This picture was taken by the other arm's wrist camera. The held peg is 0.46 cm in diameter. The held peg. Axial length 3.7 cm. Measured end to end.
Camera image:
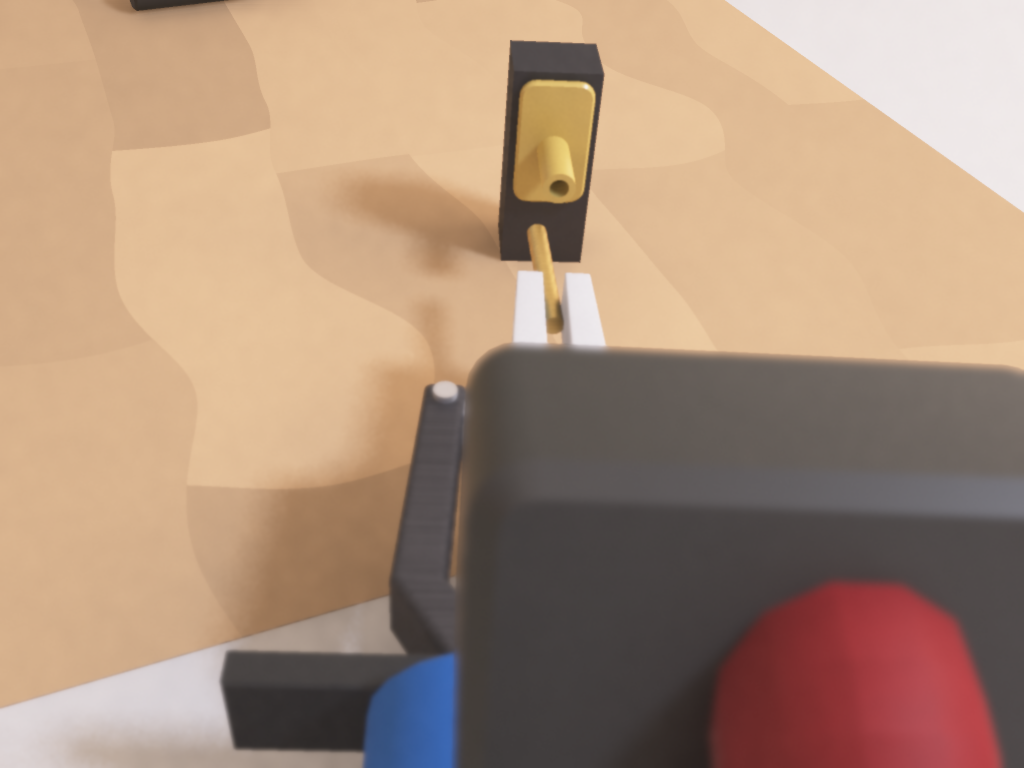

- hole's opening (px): [559, 188]
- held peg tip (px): [536, 232]
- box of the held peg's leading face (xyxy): [527, 224, 546, 240]
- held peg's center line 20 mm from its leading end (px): [545, 280]
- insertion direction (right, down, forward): [-0.05, -0.66, 0.75]
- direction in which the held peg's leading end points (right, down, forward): [-0.08, -0.66, 0.75]
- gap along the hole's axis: 11.6 mm
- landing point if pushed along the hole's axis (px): [533, 207]
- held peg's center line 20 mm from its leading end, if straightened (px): [542, 280]
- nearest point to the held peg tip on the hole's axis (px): [563, 213]
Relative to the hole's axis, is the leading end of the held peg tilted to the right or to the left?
left
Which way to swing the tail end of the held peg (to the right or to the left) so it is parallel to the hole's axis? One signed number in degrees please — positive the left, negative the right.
2
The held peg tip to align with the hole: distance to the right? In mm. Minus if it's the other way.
7.0
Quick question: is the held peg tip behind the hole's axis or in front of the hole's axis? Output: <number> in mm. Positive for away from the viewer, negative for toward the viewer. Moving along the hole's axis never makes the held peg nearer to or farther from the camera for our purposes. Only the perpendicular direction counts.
4.2
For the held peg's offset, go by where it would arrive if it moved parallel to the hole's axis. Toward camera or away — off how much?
4.2 mm away from the camera.
